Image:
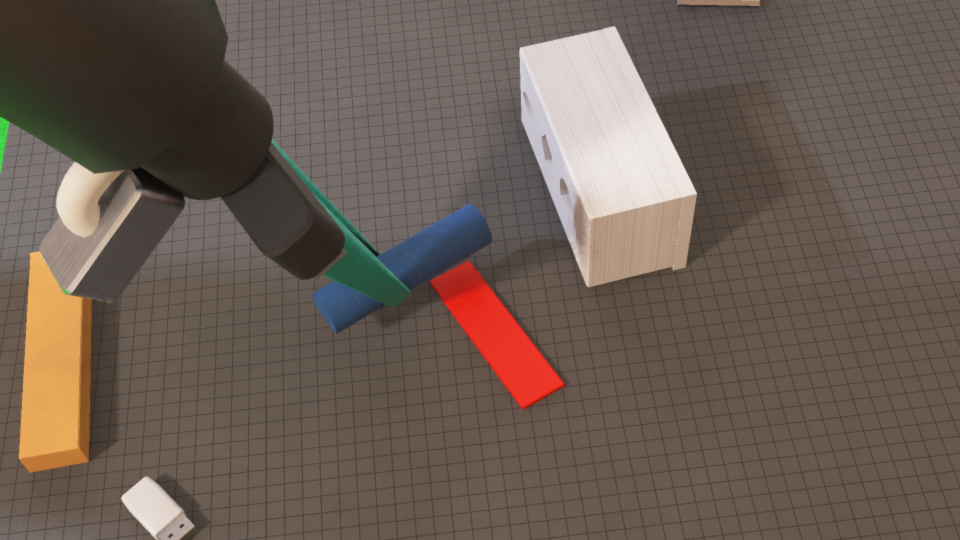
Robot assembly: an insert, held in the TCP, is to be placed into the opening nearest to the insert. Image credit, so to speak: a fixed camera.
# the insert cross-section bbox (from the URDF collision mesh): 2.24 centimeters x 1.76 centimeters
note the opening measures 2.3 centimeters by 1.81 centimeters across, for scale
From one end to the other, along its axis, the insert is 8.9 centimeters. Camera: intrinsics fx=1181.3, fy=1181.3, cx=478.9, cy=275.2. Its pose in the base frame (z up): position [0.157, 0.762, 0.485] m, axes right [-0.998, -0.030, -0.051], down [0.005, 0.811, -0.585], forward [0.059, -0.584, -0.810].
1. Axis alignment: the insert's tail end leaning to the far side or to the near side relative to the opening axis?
Near side
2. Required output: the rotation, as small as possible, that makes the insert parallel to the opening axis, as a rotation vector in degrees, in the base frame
[0, -1, -20]
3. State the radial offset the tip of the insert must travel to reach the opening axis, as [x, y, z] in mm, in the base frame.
[0.0, 0.0, 2.0]
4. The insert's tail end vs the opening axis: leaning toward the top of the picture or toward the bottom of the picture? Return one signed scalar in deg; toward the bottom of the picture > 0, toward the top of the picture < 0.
+15.8
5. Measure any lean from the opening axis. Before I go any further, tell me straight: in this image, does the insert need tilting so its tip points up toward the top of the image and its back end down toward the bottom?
No
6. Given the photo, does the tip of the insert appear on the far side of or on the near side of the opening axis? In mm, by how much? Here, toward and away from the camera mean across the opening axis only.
Hard to tell from this view: somewhere between 2.0 mm to the near side and 9.0 mm to the far side. I'd look again from closer, or from another side.
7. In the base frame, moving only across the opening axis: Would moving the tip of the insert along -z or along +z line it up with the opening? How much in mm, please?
2.0 mm +z
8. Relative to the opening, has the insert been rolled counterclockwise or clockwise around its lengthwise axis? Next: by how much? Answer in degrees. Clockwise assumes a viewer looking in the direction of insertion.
0.0°
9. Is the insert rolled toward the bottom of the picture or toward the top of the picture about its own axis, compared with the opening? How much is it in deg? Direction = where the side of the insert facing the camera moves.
0.0°
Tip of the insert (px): (479, 224)
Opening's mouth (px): (566, 200)
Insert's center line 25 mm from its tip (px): (437, 248)
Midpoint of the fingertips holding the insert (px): (386, 280)
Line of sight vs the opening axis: 78.8°
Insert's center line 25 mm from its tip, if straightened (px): (430, 235)
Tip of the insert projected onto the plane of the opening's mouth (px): (566, 203)
